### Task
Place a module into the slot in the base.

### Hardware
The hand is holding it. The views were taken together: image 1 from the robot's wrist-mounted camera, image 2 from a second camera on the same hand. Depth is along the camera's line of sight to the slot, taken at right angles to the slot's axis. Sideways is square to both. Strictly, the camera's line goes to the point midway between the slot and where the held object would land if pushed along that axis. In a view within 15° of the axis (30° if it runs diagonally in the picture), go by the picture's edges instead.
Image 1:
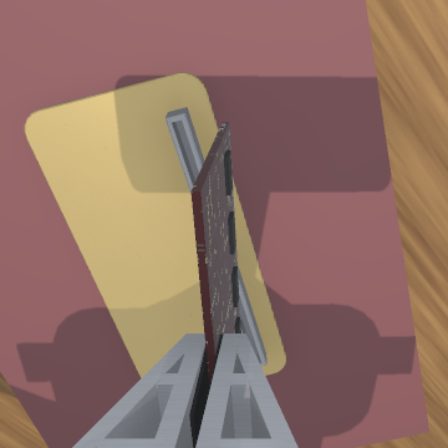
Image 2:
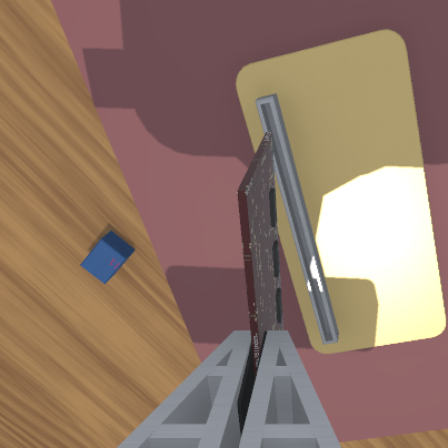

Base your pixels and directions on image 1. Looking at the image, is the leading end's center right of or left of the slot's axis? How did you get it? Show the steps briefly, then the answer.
Leading end at [235, 277], slot at [222, 257]
Gap along the axis ≈ 20.6 mm
Pushed straight in, it lands at [236, 244]
Its miss has a component of 13.6 px right
Scale that way ≈ 3.44 px/mm
Offset = 13.6 / 3.44 = 4.0 mm
Answer: right
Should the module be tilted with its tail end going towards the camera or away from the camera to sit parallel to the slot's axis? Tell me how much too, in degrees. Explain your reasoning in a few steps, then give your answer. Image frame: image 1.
Leading end at [235, 277]
20 mm back along its center line: [227, 315]
If it were straight, that would be at [233, 317]
The difference has a component of 1.5 px towards the camera
At about 3.61 px/mm, that's 1.5 / 3.61 = 0.4 mm
Its tail end leans asin(0.4 / 20) = 1° that way, so its leading end points away from the camera
Answer: away, 1°
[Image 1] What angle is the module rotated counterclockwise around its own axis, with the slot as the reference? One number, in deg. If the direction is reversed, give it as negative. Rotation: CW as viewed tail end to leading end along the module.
-13
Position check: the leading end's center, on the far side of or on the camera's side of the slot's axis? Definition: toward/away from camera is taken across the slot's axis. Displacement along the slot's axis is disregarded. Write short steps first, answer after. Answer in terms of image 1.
Image 1: leading end at [235, 277], slot at [222, 257]
Image 2: leading end at [277, 273], slot at [300, 235]
Let g be the gap along the axis, d the offset away from image 1's camera, and s the offset to the right in image 1
s ≈ 4.0 mm
In image 1 it looks 4.8 mm out along the axis: 0.44 g + 0.9 d - 0.02 s = 4.8
In image 2 it looks 12.7 mm out along the axis: 0.37 g - 0.91 d + 0.2 s = 12.7
Solving: g = 20.7 mm, d = -4.7 mm
Answer: camera's side
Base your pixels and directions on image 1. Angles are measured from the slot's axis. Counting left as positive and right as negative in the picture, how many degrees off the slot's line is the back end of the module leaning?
4°
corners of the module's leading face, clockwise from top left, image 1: [222, 129], [229, 129], [245, 393], [239, 393]
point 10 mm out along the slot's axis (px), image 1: [220, 273]
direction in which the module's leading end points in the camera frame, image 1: [0.00, -0.53, 0.85]
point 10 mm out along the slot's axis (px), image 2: [296, 246]
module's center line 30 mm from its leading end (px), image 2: [266, 326]
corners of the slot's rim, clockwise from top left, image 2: [261, 107], [270, 104], [332, 338], [325, 339]
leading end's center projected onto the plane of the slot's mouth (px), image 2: [287, 247]
